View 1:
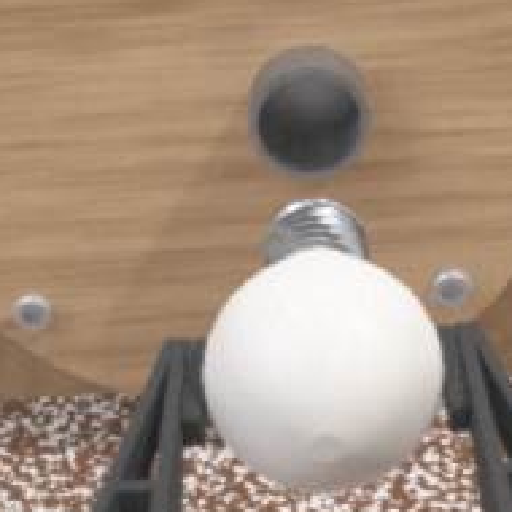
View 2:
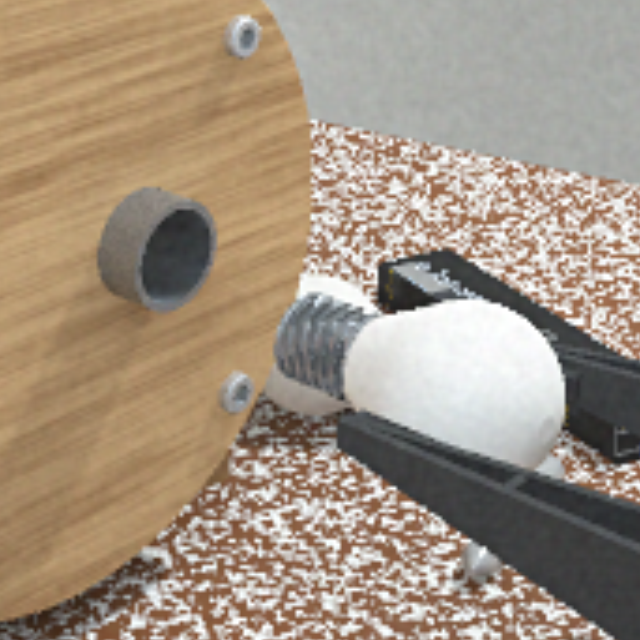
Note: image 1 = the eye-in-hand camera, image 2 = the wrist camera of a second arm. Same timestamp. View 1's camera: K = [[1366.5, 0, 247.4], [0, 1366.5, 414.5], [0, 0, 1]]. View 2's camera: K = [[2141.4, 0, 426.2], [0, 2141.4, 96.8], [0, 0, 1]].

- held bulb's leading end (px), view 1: [315, 241]
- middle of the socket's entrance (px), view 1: [309, 125]
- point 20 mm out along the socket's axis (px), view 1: [313, 189]
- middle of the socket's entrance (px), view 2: [176, 256]
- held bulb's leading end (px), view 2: [302, 333]
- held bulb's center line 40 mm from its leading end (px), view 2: [519, 419]
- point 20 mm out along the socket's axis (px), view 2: [272, 293]
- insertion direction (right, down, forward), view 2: [-0.79, -0.23, 0.57]
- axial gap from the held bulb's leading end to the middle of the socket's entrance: 26 mm
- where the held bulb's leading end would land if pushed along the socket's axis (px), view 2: [176, 284]
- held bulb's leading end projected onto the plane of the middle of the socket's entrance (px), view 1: [310, 154]
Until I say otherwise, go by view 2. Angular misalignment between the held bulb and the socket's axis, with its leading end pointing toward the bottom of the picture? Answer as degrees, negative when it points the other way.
0.0
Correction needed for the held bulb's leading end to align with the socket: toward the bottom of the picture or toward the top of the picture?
up
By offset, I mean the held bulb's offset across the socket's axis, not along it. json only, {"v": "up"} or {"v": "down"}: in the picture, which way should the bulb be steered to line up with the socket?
{"v": "up"}
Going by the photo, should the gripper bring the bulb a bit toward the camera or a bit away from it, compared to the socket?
A bit toward the camera, 2 mm.
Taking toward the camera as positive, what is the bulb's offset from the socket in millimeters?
-2 mm
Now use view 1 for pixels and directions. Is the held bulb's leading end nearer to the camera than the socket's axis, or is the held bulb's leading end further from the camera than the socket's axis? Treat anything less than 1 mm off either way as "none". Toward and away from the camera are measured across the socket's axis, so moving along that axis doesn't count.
further
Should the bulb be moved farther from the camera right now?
No
